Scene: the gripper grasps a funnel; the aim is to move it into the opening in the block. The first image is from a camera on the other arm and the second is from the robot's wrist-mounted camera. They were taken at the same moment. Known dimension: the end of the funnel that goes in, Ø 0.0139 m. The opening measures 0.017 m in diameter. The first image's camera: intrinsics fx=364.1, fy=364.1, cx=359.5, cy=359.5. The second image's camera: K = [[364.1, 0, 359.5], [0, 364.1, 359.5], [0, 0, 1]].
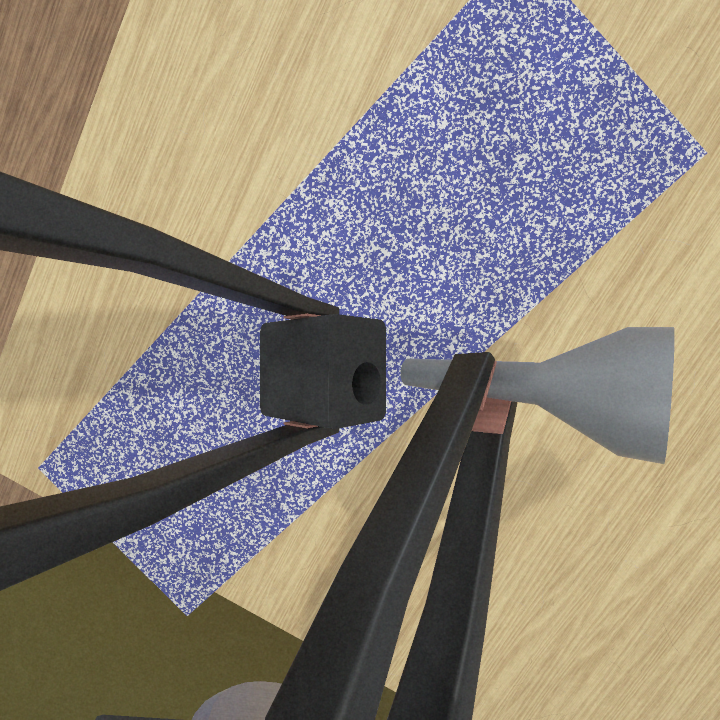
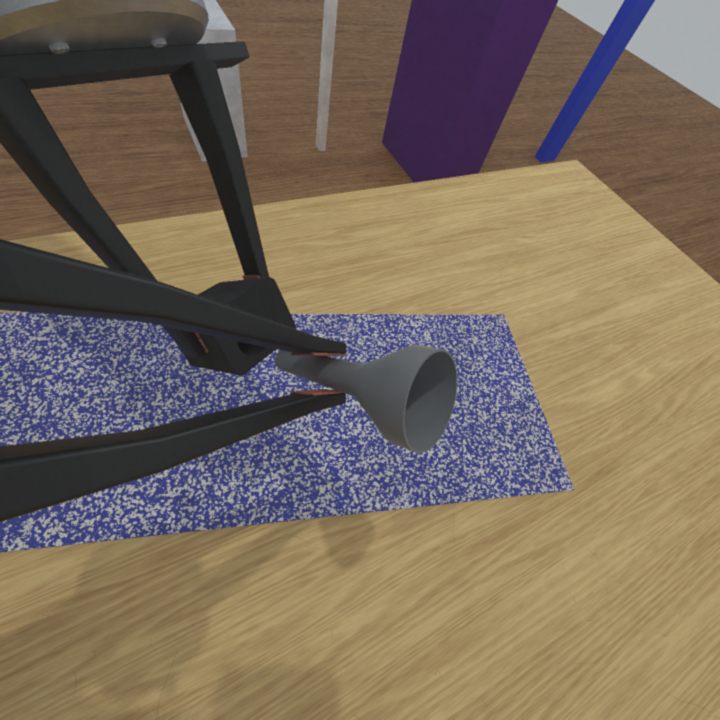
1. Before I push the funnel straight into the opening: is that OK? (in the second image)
Not yet. Swing the funnel's back end 6 degrees toward the top of the picture, pivoting on its leading end. Shift the funnel 8 mm toward the top of the picture and 12 mm toward the viewer. Then slide it straight in.
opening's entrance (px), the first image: (367, 383)
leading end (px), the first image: (407, 371)
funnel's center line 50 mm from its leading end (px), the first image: (540, 383)
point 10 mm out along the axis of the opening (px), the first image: (386, 384)
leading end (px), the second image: (284, 359)
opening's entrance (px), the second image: (252, 338)
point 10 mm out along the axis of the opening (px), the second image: (265, 339)
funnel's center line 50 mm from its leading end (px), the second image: (363, 381)
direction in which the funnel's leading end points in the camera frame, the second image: [-0.76, -0.18, 0.63]
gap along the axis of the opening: 10 mm
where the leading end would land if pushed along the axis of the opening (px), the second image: (272, 357)
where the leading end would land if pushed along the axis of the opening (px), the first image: (389, 371)
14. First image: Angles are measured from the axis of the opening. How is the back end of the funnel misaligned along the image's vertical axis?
Tilted down
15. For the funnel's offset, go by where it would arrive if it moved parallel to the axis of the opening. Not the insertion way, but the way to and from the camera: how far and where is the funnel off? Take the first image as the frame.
14 mm too far from the camera
